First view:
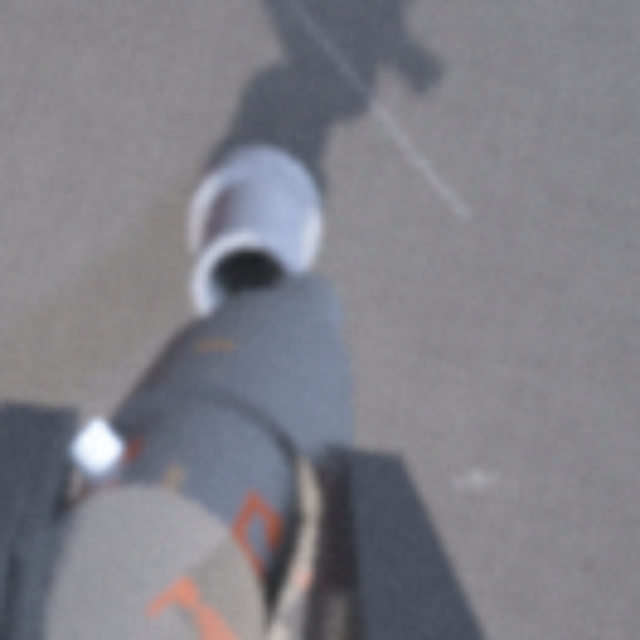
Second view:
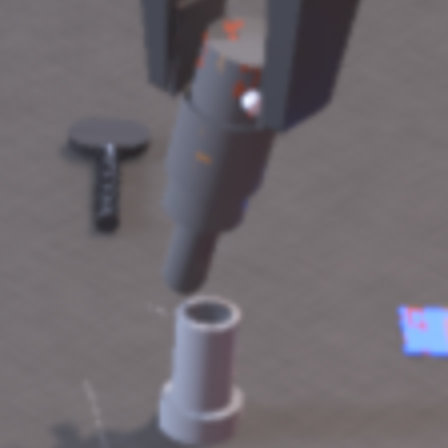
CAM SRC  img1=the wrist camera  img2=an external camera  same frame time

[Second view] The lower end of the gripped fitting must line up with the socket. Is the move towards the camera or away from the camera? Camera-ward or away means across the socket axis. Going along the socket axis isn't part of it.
Towards
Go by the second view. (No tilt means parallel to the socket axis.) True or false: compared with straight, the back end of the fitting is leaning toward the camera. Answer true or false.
true
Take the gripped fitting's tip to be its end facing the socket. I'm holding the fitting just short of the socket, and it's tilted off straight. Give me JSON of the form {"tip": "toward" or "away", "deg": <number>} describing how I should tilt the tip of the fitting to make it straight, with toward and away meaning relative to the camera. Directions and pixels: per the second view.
{"tip": "toward", "deg": 6}
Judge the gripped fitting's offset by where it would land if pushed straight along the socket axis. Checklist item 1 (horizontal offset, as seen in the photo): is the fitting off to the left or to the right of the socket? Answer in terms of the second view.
Left
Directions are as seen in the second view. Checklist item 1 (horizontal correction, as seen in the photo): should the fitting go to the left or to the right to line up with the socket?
Right
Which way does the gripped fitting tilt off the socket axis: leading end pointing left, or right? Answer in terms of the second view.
Left
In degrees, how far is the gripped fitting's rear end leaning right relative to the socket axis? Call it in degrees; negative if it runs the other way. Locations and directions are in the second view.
9
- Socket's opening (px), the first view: (247, 288)
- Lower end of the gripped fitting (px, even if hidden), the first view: (306, 305)
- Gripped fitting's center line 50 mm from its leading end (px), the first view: (184, 537)
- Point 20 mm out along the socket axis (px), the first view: (239, 364)
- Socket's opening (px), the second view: (209, 312)
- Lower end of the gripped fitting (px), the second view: (182, 285)
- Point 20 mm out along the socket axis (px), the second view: (216, 227)
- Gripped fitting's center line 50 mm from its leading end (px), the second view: (238, 83)
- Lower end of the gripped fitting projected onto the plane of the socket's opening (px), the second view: (180, 302)
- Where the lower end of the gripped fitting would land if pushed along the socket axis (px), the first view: (306, 290)
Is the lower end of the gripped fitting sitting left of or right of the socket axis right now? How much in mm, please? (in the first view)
Right, 7 mm
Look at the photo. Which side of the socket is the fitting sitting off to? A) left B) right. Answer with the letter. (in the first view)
B
